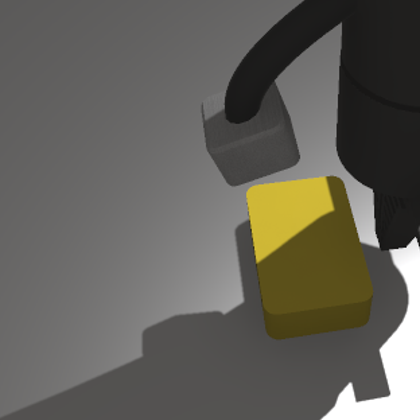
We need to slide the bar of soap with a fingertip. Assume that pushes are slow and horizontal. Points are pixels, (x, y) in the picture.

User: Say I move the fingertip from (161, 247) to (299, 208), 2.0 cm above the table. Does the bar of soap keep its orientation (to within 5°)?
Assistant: No.
